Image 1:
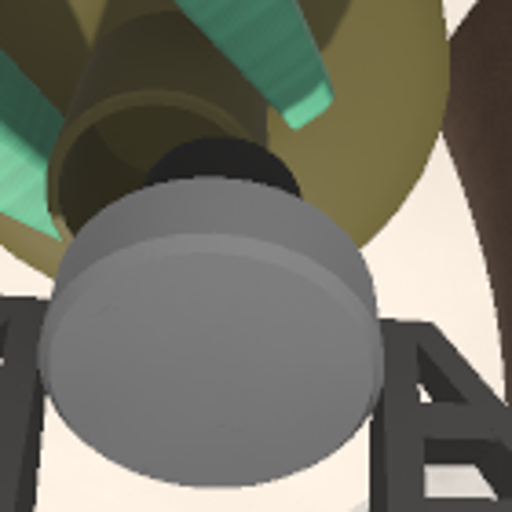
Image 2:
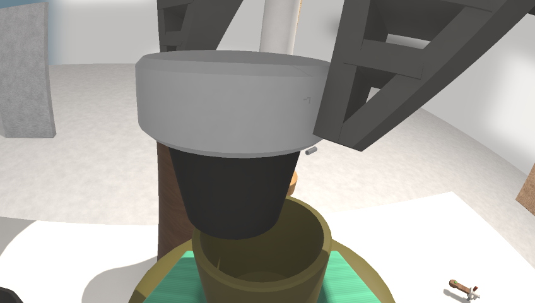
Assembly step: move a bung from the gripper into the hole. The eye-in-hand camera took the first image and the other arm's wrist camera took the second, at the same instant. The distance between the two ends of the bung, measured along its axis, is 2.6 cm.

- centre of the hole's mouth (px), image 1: [157, 197]
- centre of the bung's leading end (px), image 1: [220, 206]
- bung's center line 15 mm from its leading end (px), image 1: [215, 301]
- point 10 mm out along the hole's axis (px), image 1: [149, 247]
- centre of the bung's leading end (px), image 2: [233, 208]
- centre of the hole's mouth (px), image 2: [261, 231]
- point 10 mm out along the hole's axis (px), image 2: [261, 181]
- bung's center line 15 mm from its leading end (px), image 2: [235, 125]
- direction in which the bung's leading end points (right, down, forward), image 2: [-0.07, 0.92, 0.38]
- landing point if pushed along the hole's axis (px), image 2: [233, 215]
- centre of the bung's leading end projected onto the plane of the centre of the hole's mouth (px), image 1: [221, 199]
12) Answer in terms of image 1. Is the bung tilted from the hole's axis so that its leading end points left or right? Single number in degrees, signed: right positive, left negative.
0
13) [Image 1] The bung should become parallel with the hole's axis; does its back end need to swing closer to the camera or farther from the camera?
closer
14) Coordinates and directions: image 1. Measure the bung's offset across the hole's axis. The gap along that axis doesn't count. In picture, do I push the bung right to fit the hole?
No
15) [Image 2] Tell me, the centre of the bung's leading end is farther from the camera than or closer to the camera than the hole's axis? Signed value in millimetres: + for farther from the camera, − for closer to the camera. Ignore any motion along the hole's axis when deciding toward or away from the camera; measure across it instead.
4.6
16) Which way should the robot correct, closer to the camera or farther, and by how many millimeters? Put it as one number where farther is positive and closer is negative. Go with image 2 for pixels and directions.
-4.6 mm
